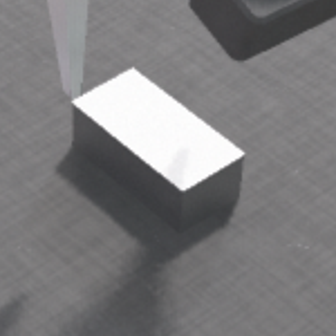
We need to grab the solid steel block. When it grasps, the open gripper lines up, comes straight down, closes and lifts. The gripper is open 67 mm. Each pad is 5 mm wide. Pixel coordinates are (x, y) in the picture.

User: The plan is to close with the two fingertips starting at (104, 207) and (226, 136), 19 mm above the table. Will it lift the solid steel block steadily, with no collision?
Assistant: Yes.
